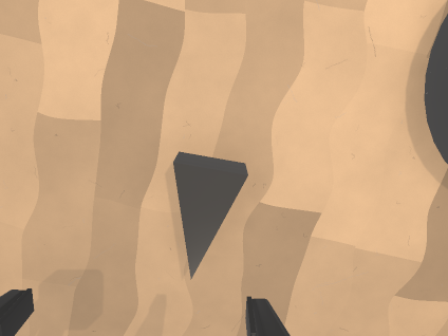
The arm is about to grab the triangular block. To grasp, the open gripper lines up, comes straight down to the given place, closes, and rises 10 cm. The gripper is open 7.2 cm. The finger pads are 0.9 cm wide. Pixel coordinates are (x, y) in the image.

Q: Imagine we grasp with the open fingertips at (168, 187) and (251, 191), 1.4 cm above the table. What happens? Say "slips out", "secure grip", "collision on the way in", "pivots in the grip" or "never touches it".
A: secure grip
